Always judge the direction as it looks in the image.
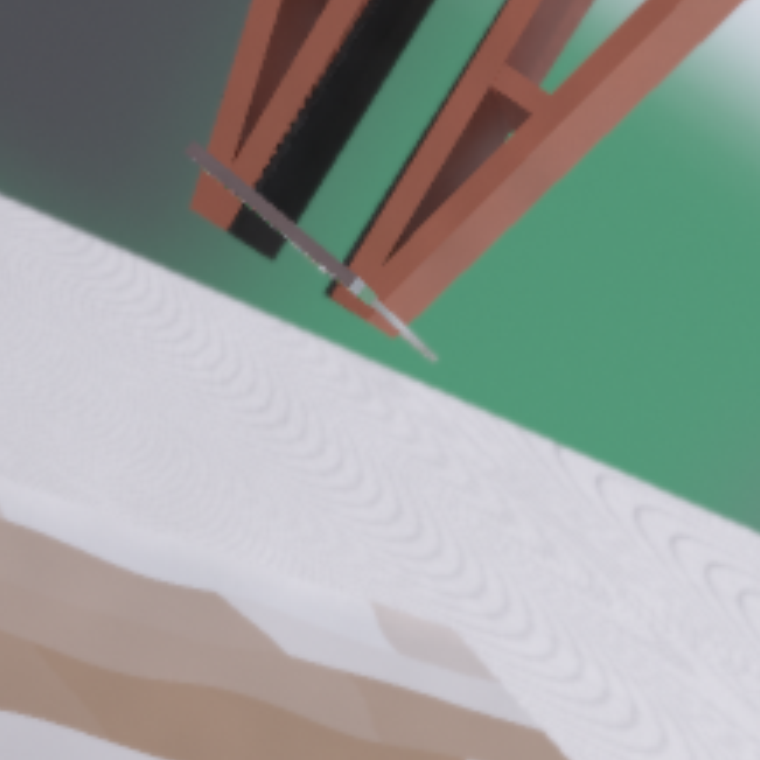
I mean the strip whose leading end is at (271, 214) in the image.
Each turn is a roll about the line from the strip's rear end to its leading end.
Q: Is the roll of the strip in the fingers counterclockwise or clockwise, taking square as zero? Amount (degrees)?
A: 7.3° clockwise
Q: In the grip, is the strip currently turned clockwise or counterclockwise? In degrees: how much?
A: 7.3° clockwise
